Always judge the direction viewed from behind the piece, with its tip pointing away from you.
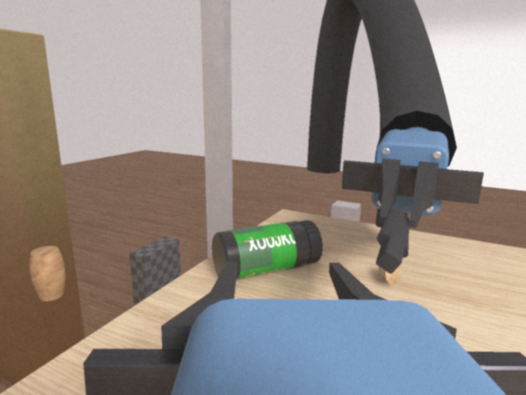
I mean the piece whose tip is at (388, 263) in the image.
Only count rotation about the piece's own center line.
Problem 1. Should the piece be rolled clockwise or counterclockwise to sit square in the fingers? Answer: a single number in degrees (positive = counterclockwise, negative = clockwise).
-29.7
